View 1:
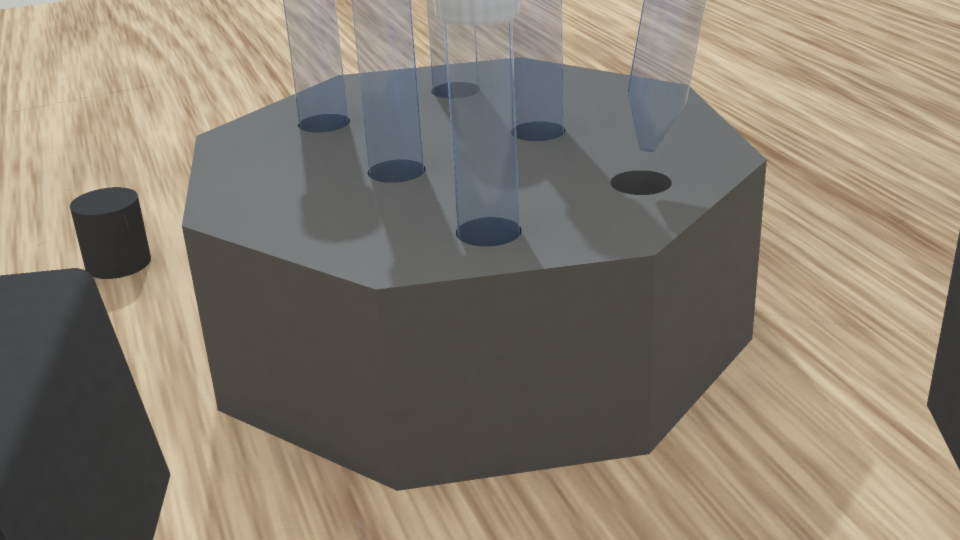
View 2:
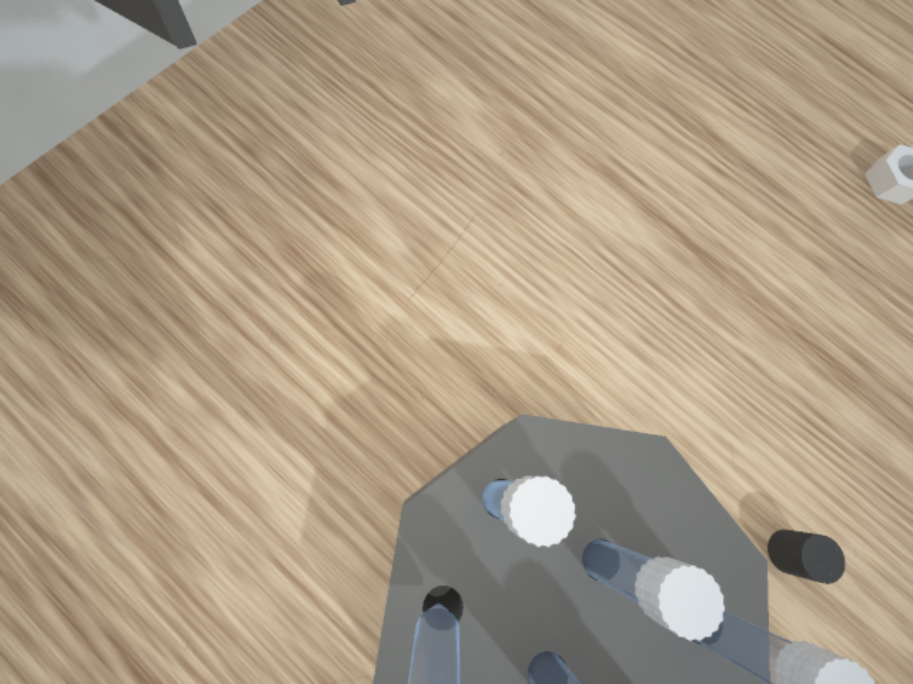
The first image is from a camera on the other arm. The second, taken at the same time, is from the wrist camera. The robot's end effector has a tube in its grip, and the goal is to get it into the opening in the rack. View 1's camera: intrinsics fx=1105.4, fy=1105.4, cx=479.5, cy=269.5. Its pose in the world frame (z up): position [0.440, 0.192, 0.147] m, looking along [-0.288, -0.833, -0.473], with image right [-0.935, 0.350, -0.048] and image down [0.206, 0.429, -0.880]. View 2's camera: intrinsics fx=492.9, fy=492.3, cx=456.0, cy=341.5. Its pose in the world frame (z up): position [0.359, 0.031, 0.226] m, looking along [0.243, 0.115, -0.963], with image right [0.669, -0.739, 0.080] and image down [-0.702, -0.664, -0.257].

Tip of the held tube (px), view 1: [646, 150]
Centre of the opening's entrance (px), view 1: [640, 182]
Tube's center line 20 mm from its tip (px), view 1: [664, 56]
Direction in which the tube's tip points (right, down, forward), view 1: [-0.14, 0.95, 0.29]
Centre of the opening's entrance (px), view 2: [442, 607]
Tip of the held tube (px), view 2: [438, 608]
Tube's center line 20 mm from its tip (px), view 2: [436, 648]
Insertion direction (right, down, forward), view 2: [-0.08, 0.26, 0.96]
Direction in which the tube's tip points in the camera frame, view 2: [0.00, 0.00, 1.00]
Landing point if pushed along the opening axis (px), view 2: [437, 601]
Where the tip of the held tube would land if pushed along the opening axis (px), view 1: [646, 186]

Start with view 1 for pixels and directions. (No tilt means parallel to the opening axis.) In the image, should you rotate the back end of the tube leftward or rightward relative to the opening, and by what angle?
Leftward, 9°

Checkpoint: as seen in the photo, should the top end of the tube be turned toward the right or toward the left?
left

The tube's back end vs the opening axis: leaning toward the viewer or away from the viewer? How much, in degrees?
13 deg away

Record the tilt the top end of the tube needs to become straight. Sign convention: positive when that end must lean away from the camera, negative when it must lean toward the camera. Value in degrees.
-13°

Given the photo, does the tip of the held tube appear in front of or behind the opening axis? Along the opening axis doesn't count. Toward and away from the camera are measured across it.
In front

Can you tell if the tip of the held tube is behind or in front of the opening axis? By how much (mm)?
2 mm in front

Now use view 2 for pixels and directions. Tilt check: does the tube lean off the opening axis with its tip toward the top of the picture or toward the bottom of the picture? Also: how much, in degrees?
15 deg up
